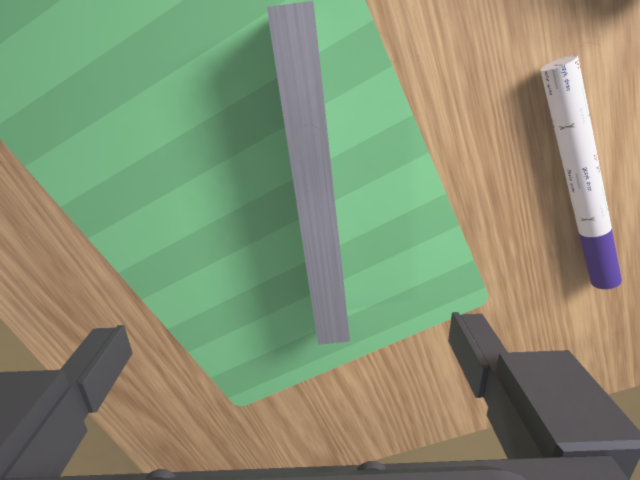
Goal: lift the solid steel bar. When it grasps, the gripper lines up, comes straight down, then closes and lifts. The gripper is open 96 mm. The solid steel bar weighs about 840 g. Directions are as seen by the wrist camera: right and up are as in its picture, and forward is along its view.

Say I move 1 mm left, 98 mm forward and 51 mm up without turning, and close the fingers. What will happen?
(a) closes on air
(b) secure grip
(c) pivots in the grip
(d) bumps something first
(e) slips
b

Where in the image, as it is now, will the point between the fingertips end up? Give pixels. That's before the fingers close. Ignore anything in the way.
[302, 197]

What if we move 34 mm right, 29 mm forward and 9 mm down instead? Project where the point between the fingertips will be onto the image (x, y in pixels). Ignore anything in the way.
[386, 338]

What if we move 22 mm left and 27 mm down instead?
[217, 423]

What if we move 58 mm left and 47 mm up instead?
[95, 176]

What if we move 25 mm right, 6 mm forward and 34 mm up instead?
[370, 219]

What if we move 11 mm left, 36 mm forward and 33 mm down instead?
[268, 395]

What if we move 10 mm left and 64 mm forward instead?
[277, 299]

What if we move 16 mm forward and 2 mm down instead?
[293, 327]

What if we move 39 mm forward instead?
[297, 309]
